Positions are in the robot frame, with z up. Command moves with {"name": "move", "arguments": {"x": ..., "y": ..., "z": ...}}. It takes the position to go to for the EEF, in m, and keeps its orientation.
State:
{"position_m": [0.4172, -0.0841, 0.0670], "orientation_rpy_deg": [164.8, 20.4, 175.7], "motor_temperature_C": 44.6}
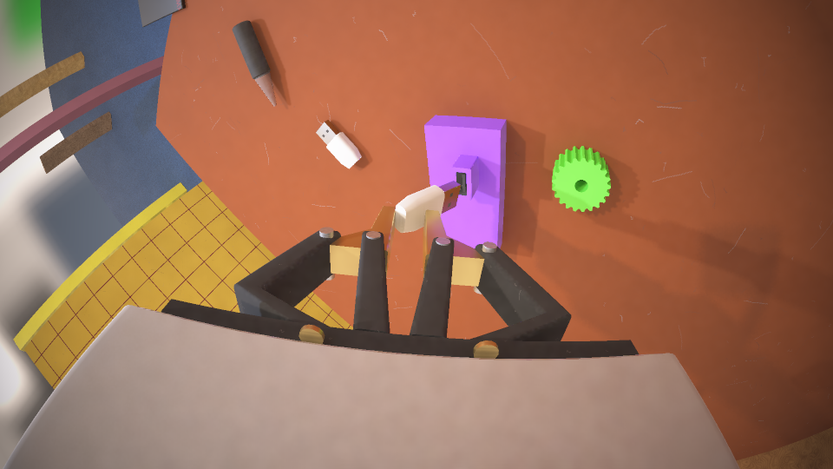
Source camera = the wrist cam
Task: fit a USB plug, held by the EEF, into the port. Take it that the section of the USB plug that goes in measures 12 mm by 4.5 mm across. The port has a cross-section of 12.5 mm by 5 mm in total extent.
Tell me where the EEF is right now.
[0.4172, -0.0841, 0.0670]
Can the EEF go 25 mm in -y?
{"name": "move", "arguments": {"x": 0.4172, "y": -0.1091, "z": 0.0670}}
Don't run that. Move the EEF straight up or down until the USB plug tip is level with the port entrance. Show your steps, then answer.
Now at [0.4172, -0.0841, 0.0670]
Move by [0.0000, 0.0000, -0.0106]
x: 0.4172 + 0.0000 = 0.4172
y: -0.0841 + 0.0000 = -0.0841
z: 0.0670 - 0.0106 = 0.0564
Answer: {"name": "move", "arguments": {"x": 0.4172, "y": -0.0841, "z": 0.0564}}
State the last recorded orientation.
[164.8, 20.4, 175.7]
